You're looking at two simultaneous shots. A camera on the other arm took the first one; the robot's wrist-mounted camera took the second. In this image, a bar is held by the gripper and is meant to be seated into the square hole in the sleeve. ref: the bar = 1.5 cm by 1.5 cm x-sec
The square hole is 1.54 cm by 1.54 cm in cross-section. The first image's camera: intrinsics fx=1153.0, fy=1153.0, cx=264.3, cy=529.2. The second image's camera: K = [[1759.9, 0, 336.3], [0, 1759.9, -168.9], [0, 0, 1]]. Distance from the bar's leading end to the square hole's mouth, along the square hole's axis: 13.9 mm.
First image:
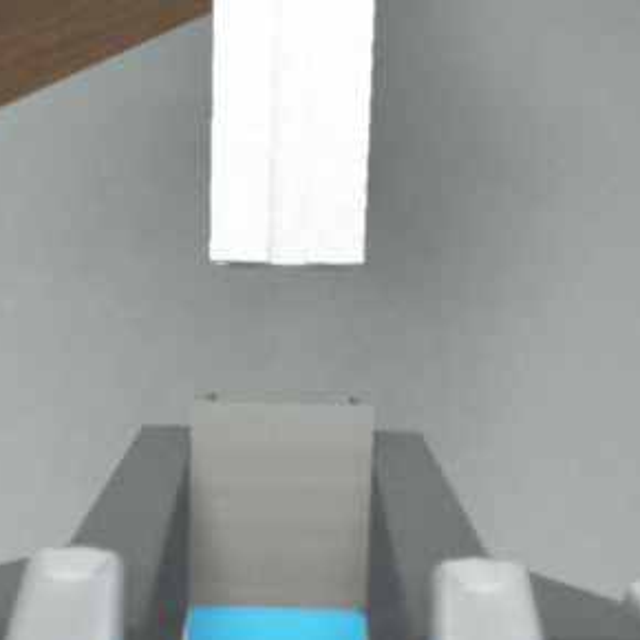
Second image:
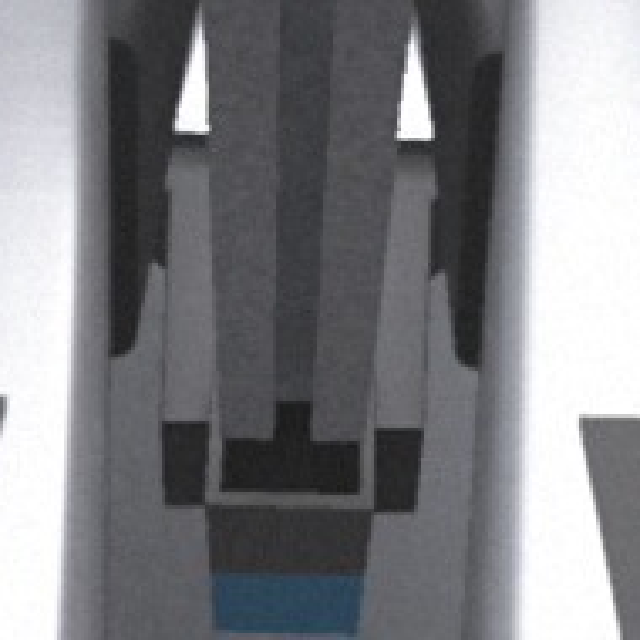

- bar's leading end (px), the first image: (286, 265)
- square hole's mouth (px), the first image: (282, 397)
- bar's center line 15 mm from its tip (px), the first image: (290, 116)
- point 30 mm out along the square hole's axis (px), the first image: (291, 105)
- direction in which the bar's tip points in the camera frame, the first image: [-0.03, 0.99, 0.17]
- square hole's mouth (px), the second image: (292, 424)
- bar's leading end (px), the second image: (294, 370)
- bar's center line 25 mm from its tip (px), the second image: (298, 256)
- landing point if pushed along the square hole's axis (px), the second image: (292, 424)
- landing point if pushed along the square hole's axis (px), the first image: (282, 397)
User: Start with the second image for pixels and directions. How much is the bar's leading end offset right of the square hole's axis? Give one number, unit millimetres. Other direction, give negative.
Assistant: 0
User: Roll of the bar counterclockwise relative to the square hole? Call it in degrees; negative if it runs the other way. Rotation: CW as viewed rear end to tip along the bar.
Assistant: 0
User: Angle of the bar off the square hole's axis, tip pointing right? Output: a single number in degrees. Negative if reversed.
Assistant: 0
